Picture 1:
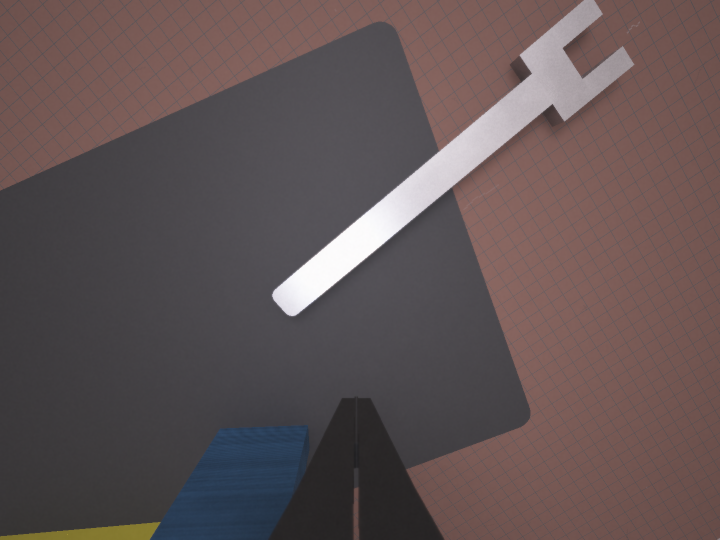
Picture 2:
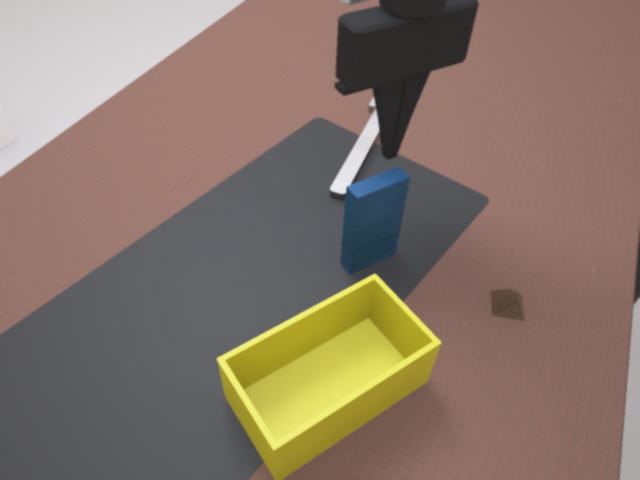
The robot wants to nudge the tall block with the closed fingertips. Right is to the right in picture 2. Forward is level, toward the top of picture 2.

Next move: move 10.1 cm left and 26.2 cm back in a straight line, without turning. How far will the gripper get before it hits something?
About 7.6 cm
